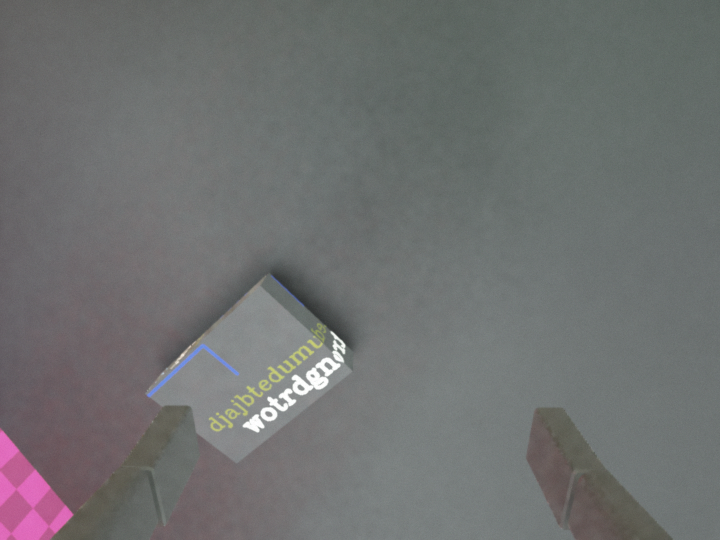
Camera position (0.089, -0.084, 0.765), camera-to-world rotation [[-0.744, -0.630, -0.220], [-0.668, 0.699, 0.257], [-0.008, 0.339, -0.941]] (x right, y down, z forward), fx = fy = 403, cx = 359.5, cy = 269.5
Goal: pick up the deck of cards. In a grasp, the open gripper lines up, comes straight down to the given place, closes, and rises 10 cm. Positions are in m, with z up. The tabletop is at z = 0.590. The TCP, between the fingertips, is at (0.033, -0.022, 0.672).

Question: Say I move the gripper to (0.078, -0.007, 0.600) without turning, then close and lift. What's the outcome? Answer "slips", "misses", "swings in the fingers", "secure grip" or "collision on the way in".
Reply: slips

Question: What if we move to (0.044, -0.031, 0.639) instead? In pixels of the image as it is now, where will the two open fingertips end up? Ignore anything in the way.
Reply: (223, 333) and (494, 334)

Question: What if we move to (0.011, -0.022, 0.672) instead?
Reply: (257, 470) and (576, 473)

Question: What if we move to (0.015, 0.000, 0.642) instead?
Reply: (235, 436) and (486, 438)

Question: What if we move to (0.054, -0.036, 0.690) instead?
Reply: (125, 399) and (550, 402)

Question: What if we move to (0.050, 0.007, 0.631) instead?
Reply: (159, 377) and (403, 379)
